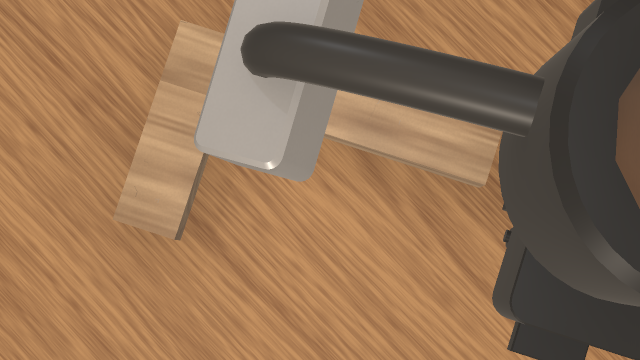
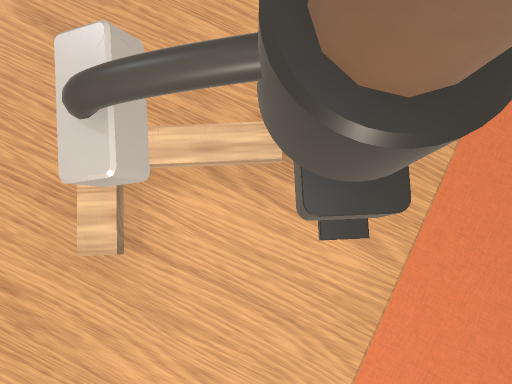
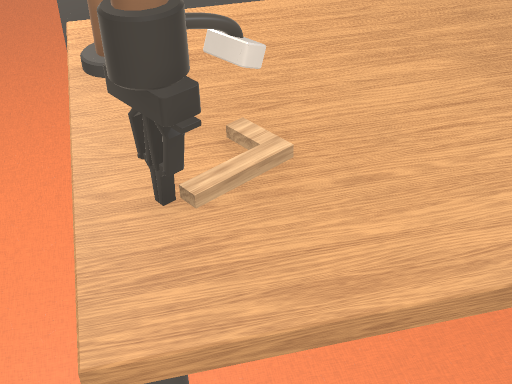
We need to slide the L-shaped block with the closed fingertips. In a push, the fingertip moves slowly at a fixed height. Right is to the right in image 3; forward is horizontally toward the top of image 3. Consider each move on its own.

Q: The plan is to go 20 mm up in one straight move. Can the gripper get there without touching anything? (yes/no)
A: yes

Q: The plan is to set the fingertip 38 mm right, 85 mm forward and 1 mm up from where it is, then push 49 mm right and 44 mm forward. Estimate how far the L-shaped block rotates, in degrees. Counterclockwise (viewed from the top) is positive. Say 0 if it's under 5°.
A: -16

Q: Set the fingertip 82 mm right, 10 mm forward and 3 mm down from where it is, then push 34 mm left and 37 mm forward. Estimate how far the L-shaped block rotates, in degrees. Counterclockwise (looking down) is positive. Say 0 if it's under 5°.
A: -24

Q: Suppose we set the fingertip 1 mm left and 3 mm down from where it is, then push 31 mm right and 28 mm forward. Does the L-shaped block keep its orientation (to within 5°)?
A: Yes

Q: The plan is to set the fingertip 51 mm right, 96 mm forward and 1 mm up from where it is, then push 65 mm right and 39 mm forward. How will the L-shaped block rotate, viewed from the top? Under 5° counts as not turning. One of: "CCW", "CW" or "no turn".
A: CW

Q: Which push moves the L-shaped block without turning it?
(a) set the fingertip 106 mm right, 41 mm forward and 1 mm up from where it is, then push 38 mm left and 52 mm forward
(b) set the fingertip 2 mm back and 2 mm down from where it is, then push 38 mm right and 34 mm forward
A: (b)

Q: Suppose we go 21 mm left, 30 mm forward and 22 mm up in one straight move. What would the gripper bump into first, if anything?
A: Nothing

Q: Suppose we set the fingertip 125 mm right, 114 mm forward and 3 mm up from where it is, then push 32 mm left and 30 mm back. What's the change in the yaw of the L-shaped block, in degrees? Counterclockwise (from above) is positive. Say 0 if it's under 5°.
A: 0

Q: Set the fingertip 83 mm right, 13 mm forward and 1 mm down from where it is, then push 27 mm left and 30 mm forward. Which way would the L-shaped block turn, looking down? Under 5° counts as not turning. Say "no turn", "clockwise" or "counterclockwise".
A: clockwise

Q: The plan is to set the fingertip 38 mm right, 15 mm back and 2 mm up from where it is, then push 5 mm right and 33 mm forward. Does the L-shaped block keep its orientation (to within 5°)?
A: No.

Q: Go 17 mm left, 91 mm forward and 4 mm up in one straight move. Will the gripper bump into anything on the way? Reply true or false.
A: false
